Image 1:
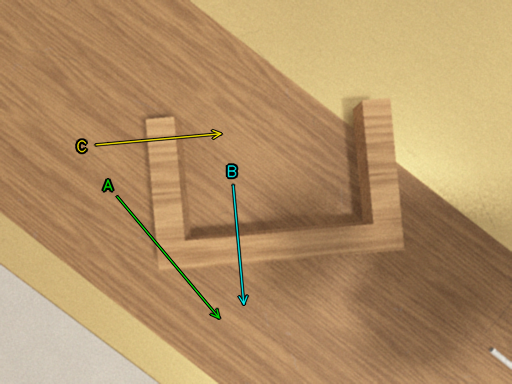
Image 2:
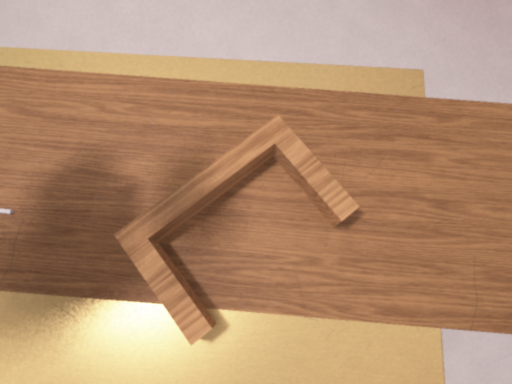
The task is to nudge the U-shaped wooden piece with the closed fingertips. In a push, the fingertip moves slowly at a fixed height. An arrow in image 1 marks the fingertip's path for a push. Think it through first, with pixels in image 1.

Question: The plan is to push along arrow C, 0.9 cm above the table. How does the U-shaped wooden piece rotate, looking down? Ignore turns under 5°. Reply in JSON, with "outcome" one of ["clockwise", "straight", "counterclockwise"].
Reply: Center of mass: (276, 207)
Path: (95, 144) to (220, 133)
Looking along the push, its line passes 5.7 cm left of the center of mass.
Pushing on the left turns it clockwise.
Answer: {"outcome": "clockwise"}
